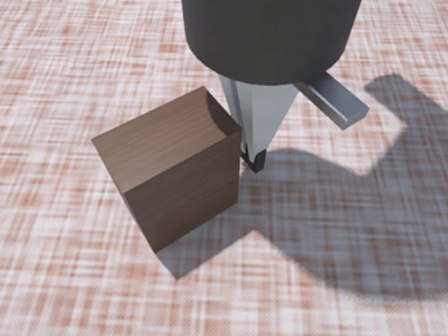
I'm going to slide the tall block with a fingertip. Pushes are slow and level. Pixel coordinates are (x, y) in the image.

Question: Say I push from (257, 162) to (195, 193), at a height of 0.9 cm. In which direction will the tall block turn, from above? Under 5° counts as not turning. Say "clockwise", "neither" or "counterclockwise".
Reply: neither
